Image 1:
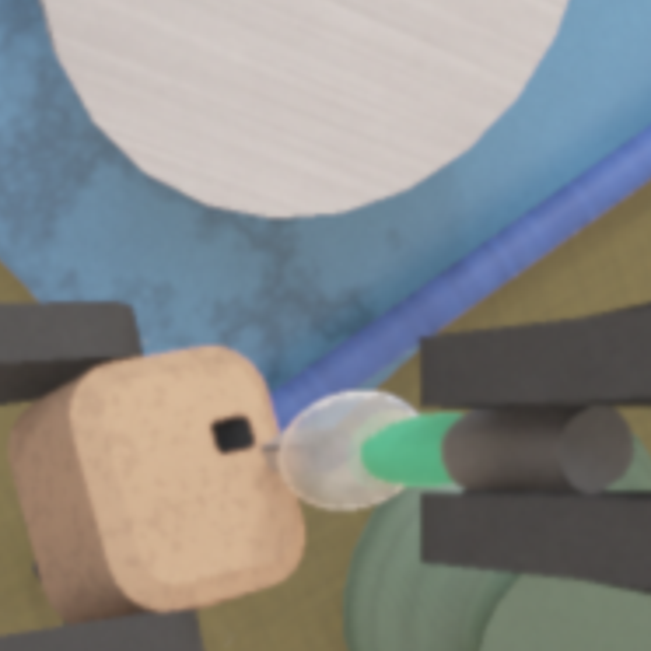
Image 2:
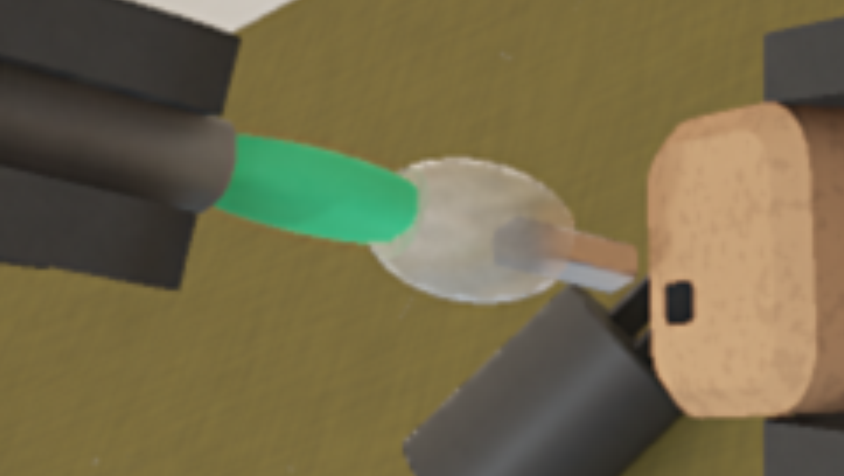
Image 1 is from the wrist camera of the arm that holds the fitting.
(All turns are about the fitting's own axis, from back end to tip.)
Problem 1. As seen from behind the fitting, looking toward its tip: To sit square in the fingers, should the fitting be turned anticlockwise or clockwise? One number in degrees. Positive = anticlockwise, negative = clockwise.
-29.1
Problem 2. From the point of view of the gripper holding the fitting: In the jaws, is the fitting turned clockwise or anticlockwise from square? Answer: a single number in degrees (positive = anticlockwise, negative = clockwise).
29.1
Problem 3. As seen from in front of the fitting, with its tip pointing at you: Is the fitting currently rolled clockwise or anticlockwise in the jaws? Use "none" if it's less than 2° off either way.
Clockwise
